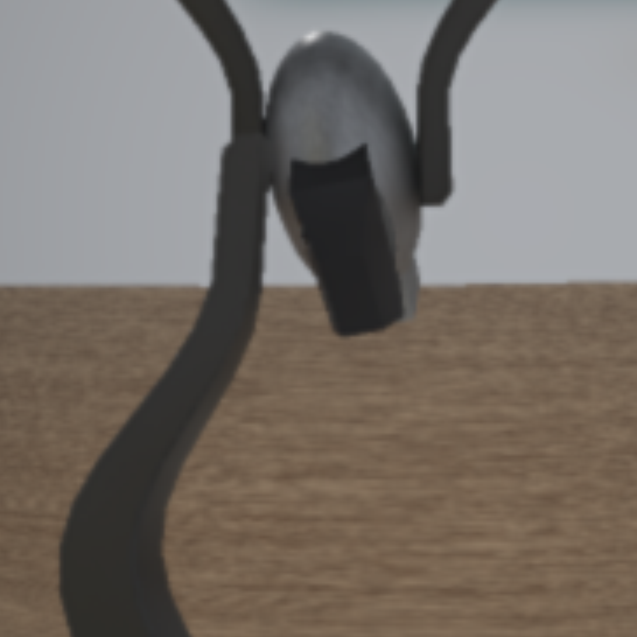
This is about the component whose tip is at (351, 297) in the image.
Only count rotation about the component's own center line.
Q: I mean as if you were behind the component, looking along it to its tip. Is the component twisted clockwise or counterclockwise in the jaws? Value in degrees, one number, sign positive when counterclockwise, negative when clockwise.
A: -12
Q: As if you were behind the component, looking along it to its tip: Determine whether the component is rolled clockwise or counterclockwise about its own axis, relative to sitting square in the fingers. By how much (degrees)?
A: clockwise, 12°
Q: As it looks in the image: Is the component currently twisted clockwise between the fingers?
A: no
